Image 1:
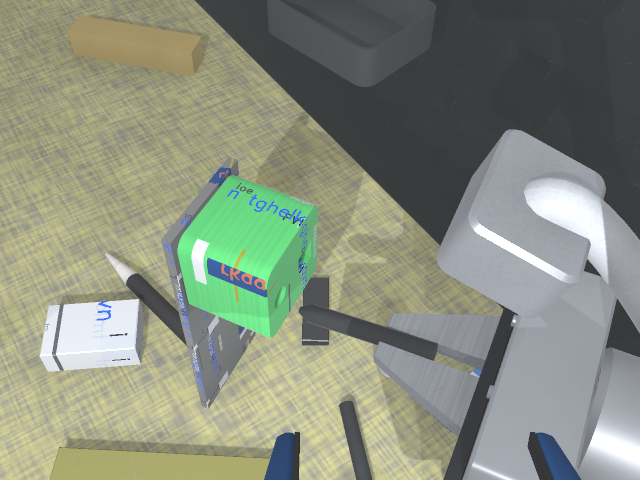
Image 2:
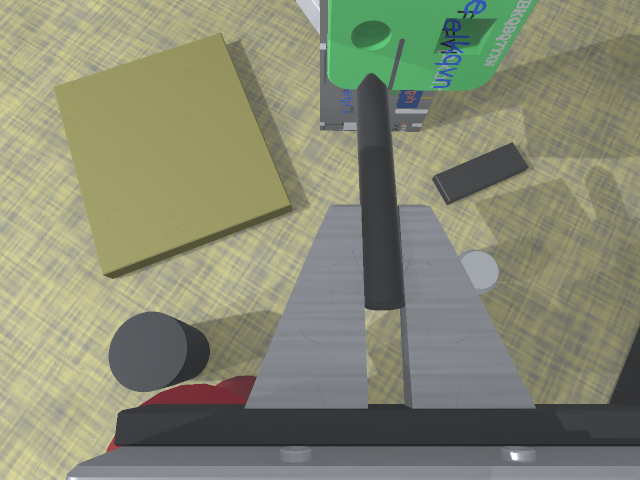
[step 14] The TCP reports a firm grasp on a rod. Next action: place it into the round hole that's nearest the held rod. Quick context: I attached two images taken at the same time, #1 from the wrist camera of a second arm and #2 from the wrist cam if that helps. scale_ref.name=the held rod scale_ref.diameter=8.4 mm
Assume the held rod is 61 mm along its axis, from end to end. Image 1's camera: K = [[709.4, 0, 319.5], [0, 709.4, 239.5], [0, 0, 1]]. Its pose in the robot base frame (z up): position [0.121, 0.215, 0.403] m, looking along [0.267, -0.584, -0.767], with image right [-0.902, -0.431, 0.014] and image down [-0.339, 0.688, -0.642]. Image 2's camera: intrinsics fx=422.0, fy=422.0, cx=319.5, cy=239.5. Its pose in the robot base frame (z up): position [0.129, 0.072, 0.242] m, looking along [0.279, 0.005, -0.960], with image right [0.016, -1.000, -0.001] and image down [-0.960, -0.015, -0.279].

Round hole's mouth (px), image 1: [280, 297]
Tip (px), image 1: [300, 309]
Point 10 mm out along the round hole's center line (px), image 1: [300, 305]
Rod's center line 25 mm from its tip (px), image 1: [353, 326]
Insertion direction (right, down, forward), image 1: [-0.90, -0.34, 0.27]
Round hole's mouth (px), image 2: [371, 36]
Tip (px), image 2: [370, 77]
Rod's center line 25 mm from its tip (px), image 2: [375, 158]
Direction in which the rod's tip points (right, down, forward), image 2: [0.00, -0.92, 0.38]
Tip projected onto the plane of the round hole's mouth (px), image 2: [370, 47]
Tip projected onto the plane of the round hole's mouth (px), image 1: [280, 301]
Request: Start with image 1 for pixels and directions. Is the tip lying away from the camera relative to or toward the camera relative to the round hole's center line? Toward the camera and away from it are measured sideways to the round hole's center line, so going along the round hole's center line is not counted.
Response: Away
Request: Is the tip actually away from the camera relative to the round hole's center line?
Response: Yes
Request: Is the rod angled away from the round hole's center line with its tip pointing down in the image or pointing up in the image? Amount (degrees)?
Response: 4 deg down
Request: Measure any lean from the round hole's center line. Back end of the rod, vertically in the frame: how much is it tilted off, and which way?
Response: 4°, up
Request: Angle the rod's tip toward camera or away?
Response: toward
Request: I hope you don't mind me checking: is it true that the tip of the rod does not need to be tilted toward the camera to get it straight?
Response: No
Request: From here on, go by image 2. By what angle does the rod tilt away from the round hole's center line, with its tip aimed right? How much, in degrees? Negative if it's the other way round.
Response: -2
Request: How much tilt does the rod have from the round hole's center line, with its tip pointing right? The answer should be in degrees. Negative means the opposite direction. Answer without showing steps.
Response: -2
